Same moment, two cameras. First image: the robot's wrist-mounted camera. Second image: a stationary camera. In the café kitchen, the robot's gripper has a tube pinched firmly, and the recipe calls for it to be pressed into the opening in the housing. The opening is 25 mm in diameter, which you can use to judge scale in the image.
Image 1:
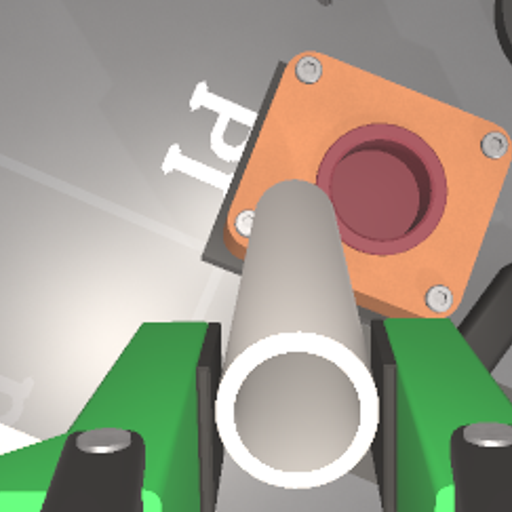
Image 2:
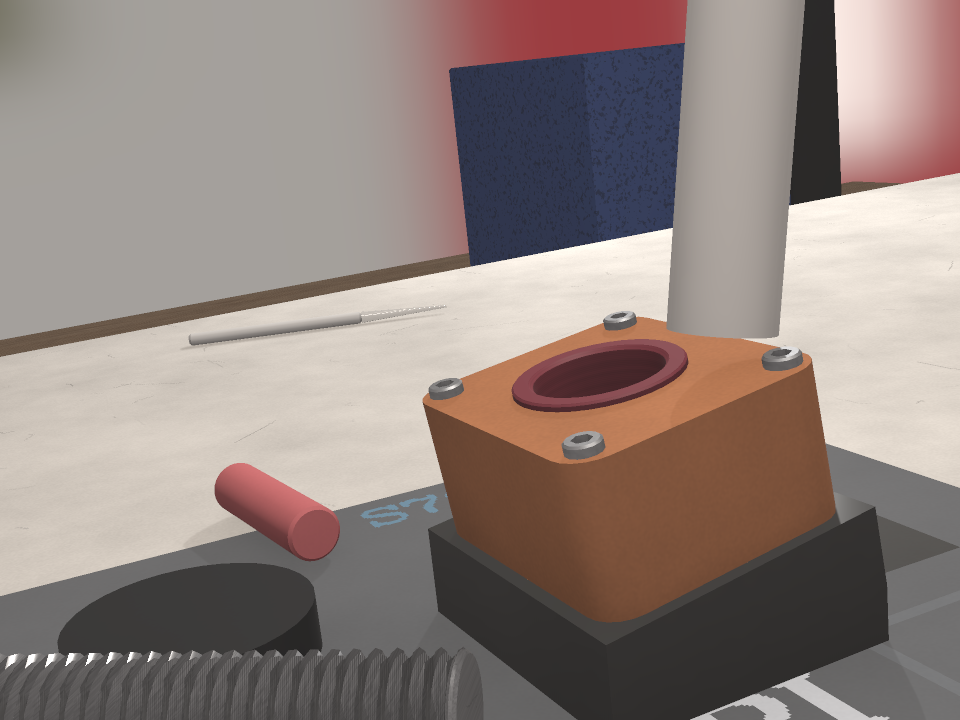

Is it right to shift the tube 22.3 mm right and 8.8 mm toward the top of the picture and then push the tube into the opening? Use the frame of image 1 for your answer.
No. Tilt the tube's back end 6° right and 17° toward the top of the picture, pivoting on its leading end. Then make that move, and slide it straight in.
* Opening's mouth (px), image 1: (382, 188)
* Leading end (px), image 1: (294, 219)
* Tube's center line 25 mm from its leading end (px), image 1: (294, 239)
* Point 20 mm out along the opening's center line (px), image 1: (398, 174)
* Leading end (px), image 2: (722, 331)
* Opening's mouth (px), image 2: (598, 370)
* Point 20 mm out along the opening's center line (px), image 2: (575, 266)
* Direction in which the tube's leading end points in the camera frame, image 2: [-0.04, 0.99, 0.14]
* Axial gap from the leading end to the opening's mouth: 4.6 mm
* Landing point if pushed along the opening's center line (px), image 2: (726, 355)
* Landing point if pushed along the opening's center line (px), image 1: (292, 222)
